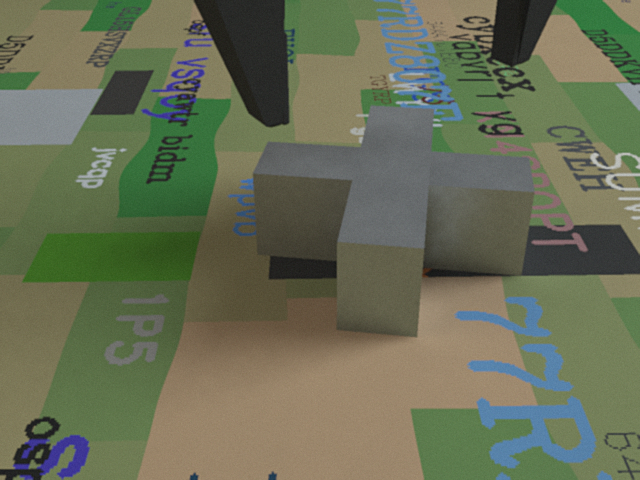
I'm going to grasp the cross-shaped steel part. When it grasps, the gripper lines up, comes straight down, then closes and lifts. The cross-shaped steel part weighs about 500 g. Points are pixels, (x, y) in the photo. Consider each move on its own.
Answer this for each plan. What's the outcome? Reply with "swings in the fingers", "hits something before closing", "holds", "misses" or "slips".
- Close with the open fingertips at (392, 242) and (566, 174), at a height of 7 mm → hits something before closing
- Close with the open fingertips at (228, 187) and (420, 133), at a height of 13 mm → slips
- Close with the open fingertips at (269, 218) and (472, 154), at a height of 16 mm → holds
